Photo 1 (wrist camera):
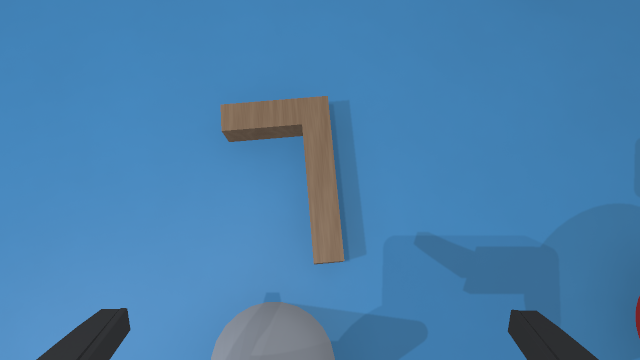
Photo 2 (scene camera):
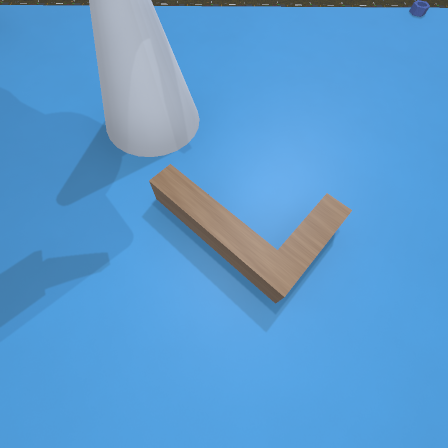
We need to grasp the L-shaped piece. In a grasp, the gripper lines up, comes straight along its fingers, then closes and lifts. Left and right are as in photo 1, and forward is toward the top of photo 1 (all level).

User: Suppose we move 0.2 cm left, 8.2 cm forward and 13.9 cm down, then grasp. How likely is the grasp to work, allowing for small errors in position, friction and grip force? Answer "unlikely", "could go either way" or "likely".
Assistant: could go either way

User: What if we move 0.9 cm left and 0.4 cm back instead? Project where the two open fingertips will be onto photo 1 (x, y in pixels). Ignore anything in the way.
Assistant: (91, 335) and (474, 336)

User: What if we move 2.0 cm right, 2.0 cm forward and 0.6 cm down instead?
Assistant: (215, 244) and (561, 246)

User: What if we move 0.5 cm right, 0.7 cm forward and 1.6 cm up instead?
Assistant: (125, 294) and (560, 296)

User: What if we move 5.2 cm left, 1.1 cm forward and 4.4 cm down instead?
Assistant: (46, 274) and (311, 275)

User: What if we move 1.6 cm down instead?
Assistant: (153, 313) and (484, 314)

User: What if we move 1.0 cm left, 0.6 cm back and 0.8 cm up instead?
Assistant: (71, 349) and (485, 351)

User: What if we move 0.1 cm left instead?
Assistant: (127, 318) and (506, 319)
